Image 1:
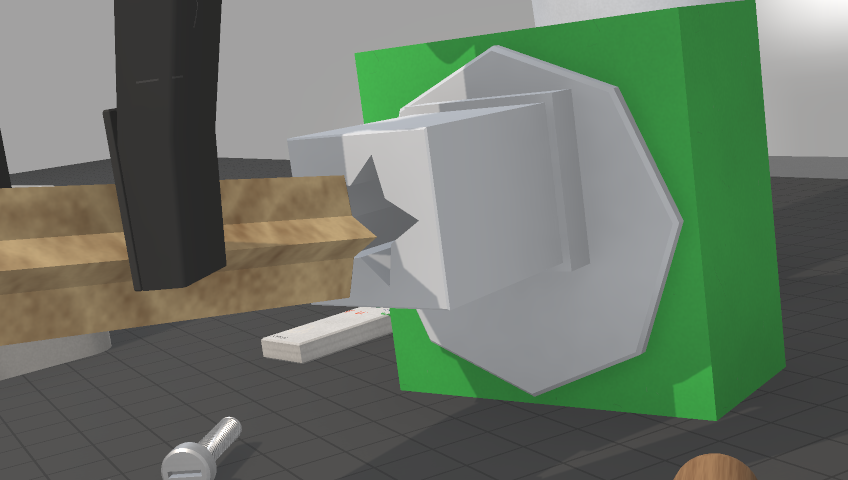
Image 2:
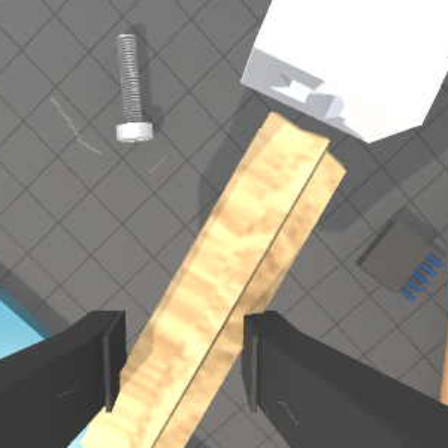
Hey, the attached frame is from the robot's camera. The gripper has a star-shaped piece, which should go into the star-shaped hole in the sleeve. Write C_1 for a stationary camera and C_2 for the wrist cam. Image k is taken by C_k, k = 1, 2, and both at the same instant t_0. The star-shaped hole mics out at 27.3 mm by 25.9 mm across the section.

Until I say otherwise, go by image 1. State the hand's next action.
Tilt the star-shaped piece's back end 9° toward the bottom of the picture and 5° to the near side, pivoting on its leading end. Shift the star-shaped piece 1.3 mm toward the top of the picture. Then slide it straight in.
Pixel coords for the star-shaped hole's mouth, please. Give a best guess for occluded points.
(364, 221)
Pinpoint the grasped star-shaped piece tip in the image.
(337, 236)
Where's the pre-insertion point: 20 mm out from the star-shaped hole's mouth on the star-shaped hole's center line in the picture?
(296, 241)
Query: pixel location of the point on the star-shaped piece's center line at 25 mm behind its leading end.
(233, 245)
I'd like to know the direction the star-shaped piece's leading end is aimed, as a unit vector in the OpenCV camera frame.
[0.71, -0.07, 0.70]
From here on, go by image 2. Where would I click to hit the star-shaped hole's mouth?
(319, 102)
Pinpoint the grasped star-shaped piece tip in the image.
(303, 140)
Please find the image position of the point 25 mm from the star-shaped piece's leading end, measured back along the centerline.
(249, 232)
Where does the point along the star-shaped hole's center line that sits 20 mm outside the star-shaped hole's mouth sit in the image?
(282, 183)
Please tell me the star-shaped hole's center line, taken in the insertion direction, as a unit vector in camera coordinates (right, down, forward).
[0.40, -0.90, -0.19]
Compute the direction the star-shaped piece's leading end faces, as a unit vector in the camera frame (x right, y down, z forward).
[0.50, -0.86, -0.05]
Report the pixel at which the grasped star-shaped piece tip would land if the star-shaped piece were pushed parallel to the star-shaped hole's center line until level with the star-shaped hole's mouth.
(320, 103)
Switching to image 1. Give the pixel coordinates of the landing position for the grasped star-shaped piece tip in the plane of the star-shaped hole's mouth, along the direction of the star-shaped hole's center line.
(366, 227)
